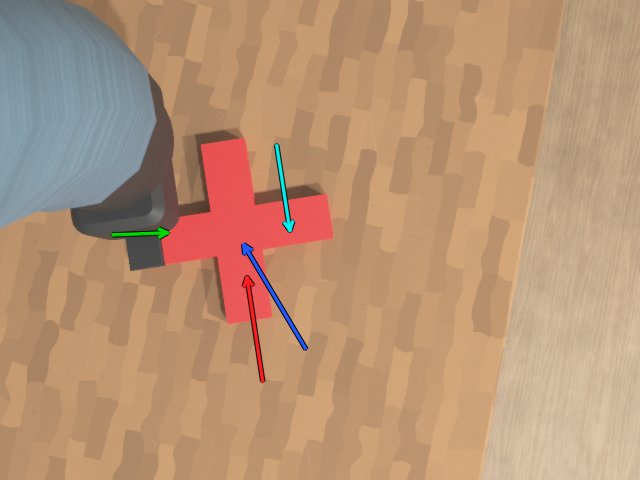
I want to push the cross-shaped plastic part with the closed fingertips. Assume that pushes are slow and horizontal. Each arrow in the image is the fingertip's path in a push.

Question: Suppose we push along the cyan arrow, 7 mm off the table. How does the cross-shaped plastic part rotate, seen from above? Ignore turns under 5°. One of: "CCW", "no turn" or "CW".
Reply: CW

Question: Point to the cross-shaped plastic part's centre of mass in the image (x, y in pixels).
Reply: (236, 231)
